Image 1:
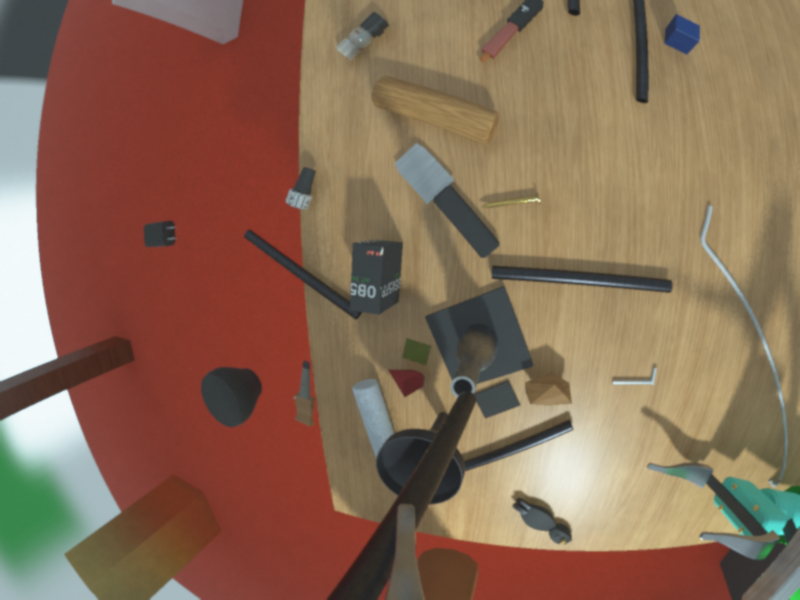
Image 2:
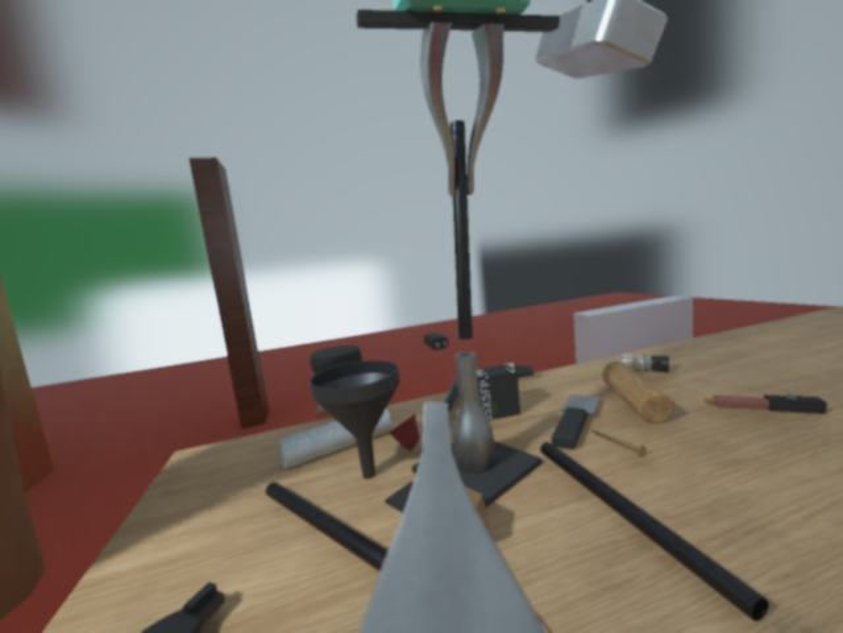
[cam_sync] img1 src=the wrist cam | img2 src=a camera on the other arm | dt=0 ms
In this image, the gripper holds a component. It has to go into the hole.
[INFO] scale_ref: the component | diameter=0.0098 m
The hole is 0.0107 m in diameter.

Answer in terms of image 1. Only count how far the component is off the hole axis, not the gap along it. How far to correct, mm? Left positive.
4.2 mm
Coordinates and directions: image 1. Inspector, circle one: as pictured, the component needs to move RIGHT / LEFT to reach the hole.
Left
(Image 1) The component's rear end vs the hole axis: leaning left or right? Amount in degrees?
Left, 3°
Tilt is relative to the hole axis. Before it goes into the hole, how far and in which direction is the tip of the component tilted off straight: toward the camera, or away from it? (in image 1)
4° away from the camera
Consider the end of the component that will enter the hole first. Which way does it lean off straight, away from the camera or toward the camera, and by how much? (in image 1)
Away from the camera, 4°
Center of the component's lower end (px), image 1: (466,399)
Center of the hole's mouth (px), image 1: (462,387)
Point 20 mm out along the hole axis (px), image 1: (456,405)
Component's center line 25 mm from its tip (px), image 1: (456,421)
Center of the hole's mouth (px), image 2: (465,354)
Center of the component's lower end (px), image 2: (465,338)
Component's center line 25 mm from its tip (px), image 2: (464,300)
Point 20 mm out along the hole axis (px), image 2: (462,325)
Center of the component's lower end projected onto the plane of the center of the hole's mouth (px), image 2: (467,356)
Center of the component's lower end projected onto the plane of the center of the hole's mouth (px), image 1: (470,389)
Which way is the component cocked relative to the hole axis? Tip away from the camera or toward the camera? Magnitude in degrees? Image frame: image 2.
Toward, 4°
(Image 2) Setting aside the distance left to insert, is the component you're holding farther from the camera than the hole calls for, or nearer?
Nearer
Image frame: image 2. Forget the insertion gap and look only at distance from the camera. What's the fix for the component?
Move it away from the camera.
